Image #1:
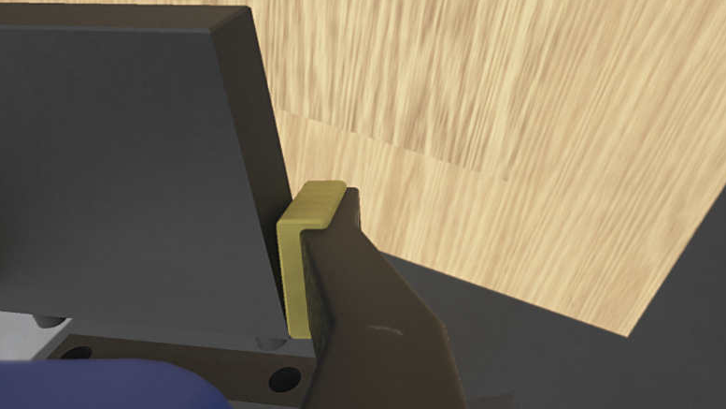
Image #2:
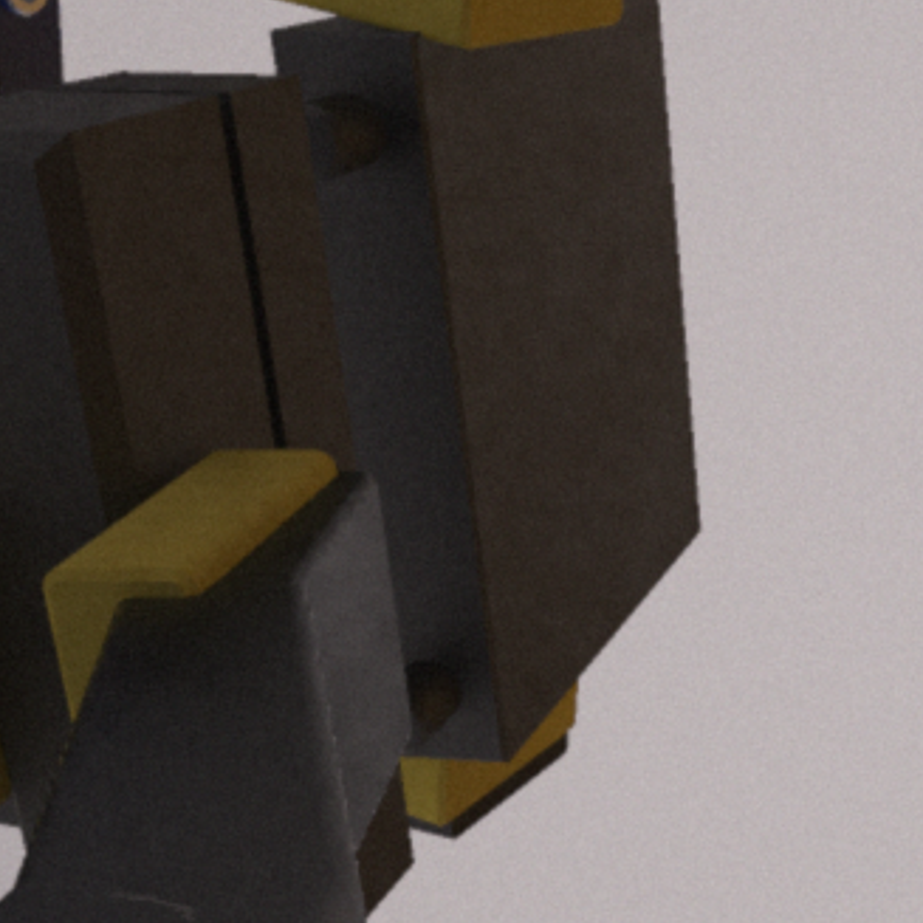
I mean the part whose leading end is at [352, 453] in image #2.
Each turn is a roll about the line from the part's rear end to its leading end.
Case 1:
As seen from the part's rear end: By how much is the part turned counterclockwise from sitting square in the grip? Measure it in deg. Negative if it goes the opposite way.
-10

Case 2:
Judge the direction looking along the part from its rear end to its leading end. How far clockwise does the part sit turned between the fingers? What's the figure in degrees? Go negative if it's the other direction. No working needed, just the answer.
10

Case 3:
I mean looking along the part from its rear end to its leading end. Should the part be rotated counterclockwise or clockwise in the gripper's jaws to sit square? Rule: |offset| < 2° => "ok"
counterclockwise
